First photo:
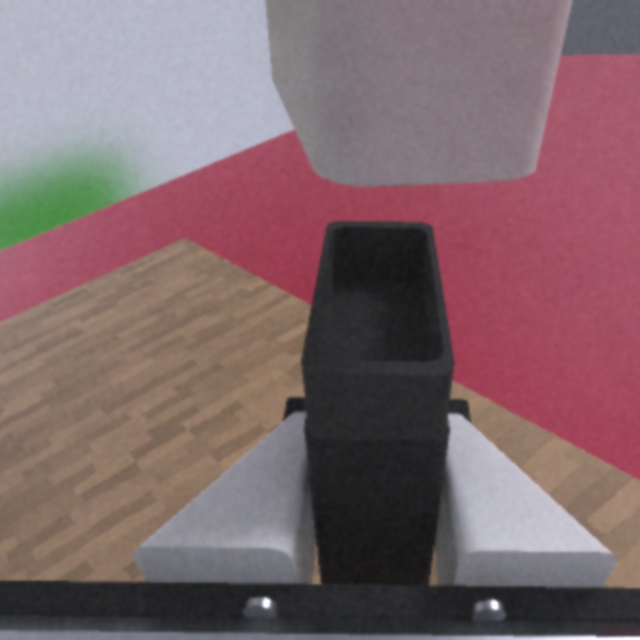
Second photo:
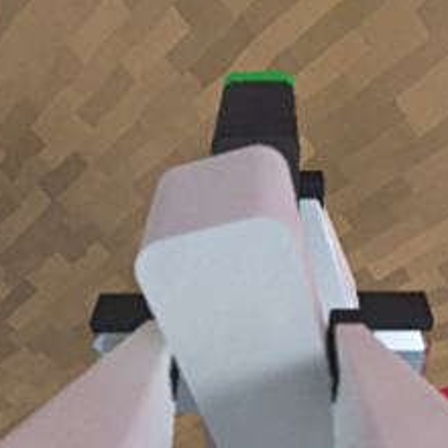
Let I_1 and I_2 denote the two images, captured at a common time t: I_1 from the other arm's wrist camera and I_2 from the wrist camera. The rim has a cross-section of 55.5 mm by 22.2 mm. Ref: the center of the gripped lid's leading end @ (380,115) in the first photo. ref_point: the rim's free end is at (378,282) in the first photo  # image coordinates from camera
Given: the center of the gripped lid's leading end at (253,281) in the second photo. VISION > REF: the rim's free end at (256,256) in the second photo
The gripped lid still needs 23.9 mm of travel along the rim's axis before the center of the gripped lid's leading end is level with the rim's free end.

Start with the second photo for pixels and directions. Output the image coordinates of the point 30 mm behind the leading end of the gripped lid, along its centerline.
(253,363)

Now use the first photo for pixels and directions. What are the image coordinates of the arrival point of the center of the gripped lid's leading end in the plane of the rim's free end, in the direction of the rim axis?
(378,265)

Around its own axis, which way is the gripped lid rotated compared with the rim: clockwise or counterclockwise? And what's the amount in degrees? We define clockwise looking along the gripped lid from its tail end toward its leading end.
Counterclockwise, 14 deg

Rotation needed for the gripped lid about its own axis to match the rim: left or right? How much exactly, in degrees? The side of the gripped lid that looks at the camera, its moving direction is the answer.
Left, 14 deg

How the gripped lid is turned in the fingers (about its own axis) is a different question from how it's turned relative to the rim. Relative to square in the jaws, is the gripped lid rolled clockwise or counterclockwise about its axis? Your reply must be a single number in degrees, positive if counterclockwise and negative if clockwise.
+16

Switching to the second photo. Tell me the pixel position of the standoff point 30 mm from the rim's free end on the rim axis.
(254,319)

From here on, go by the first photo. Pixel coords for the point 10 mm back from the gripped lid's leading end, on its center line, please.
(382,34)

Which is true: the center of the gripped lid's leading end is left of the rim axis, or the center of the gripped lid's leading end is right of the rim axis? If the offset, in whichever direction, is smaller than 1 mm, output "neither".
neither

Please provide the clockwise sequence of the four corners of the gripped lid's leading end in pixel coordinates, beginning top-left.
(268,74), (413,74), (552,180), (321,190)

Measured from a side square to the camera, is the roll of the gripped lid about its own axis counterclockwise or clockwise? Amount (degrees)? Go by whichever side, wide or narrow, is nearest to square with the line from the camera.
Counterclockwise, 14 deg

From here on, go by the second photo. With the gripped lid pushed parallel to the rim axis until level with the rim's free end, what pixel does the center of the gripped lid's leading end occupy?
(255,233)

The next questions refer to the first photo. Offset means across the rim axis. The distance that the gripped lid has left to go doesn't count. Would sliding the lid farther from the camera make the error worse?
Yes

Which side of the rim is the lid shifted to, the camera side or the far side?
The far side, 6.8 mm.

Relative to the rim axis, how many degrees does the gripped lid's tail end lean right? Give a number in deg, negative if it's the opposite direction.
+1

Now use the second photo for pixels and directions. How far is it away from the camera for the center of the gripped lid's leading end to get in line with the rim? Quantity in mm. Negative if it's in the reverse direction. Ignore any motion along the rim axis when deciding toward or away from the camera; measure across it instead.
+6.8

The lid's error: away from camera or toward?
Toward the camera.
